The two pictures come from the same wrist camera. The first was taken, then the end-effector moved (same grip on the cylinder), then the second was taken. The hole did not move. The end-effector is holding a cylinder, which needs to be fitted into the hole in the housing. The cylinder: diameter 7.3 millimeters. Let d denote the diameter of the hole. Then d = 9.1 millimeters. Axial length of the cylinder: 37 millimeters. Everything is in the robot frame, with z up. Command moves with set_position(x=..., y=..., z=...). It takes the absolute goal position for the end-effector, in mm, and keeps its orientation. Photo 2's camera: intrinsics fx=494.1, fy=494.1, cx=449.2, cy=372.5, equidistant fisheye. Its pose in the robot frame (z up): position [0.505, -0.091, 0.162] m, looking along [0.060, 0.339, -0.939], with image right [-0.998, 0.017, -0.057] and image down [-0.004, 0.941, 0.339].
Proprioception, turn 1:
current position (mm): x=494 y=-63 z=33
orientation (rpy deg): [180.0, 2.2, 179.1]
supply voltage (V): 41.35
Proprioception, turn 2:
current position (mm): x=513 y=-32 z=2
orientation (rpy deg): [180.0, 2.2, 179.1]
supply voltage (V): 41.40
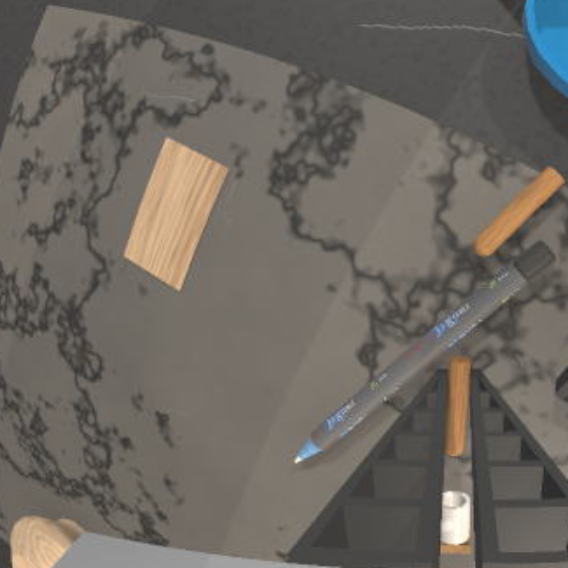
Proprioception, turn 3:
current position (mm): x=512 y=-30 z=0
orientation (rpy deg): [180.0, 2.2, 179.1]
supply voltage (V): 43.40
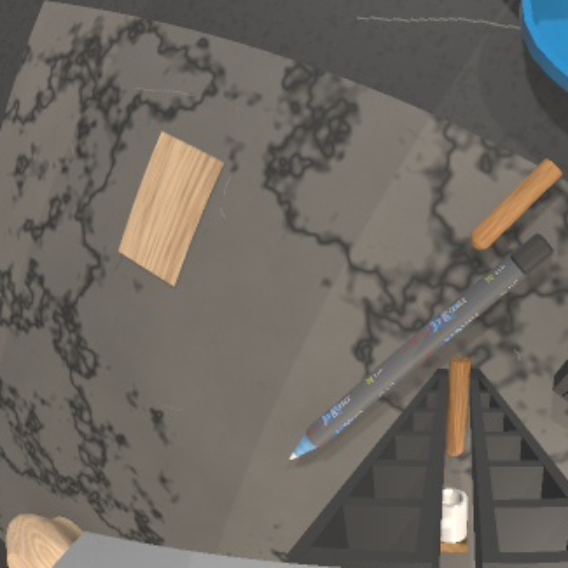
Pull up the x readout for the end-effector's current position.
512

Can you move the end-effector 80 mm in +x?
set_position(x=592, y=-30, z=0)
